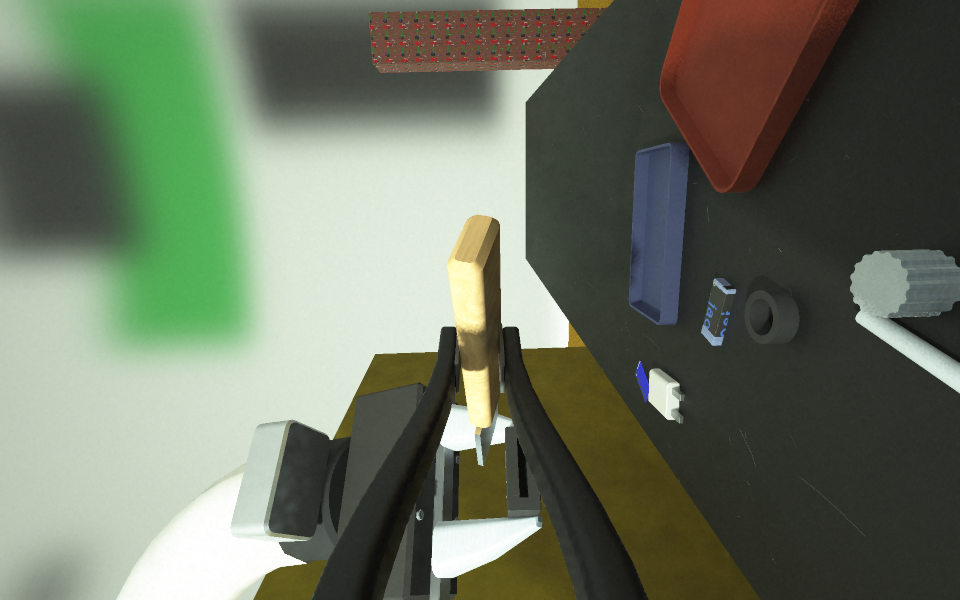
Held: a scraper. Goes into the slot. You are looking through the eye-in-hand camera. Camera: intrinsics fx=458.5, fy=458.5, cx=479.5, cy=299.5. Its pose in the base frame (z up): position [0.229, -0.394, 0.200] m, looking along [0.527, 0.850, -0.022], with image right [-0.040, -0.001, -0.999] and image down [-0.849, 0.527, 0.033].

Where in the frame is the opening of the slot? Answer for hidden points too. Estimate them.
[522, 466]

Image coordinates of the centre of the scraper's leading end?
[489, 444]

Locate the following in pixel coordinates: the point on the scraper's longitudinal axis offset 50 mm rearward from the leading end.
[485, 393]

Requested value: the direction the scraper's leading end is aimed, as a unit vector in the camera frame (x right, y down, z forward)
[0.04, 0.64, 0.77]

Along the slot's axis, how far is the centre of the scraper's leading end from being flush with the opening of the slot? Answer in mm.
Can't tell exactly from nearly end-on: probably 0 to 21 mm. A side view would settle it.

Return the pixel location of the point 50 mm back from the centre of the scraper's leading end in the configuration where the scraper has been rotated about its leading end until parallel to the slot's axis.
[485, 410]

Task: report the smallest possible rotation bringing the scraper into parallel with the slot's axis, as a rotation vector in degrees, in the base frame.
[0, 0, -8]

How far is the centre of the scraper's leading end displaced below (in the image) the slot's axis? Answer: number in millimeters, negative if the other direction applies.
-7

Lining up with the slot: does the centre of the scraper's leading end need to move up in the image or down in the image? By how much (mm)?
Down, 7 mm

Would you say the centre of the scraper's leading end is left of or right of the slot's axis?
Left

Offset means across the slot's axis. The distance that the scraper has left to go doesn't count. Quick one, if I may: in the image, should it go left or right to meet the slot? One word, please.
right

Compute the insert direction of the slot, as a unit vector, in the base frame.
[0.00, 1.00, -0.05]

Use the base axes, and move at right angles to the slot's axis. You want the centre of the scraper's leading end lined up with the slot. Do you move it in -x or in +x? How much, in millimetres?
-x, 8 mm

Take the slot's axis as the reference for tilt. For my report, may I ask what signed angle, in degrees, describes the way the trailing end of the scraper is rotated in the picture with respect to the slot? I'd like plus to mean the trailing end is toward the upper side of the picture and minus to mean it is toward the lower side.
+8°

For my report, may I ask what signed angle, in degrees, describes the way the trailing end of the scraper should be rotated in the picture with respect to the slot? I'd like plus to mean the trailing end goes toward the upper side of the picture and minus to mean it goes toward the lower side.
-8°

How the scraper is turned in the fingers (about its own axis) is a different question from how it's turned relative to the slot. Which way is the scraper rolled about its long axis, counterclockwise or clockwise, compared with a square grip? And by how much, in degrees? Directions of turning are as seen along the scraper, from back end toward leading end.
Clockwise, 16°

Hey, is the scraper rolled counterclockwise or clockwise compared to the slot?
Clockwise

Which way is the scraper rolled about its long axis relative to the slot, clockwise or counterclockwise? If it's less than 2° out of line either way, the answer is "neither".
Clockwise

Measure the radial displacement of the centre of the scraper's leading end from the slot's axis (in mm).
17 mm

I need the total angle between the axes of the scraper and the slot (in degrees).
8°
